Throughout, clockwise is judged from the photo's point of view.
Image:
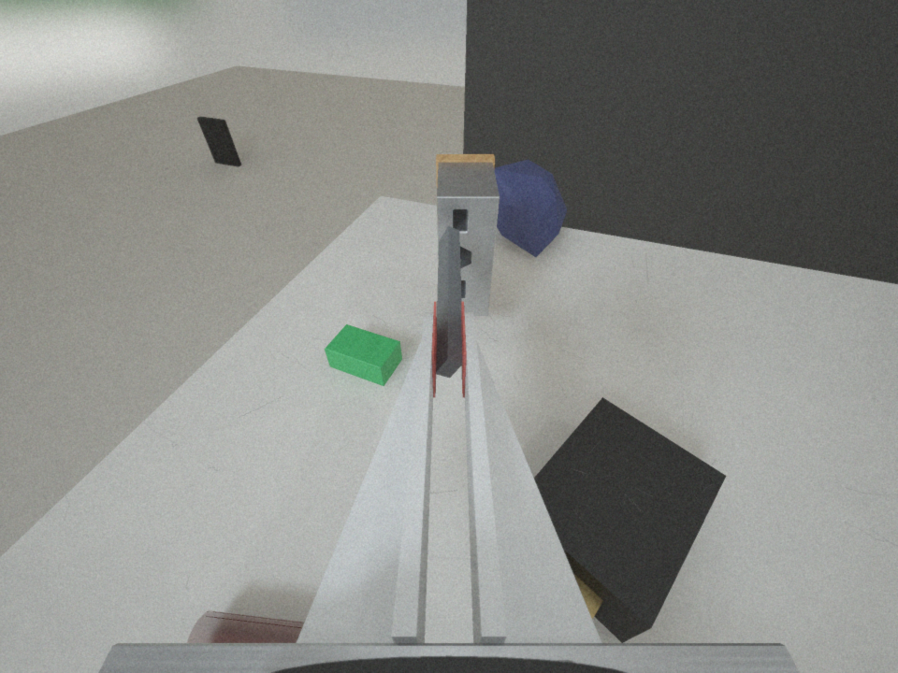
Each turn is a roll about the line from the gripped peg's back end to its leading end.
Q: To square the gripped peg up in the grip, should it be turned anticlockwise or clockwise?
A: anticlockwise

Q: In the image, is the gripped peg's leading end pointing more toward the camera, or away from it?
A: away
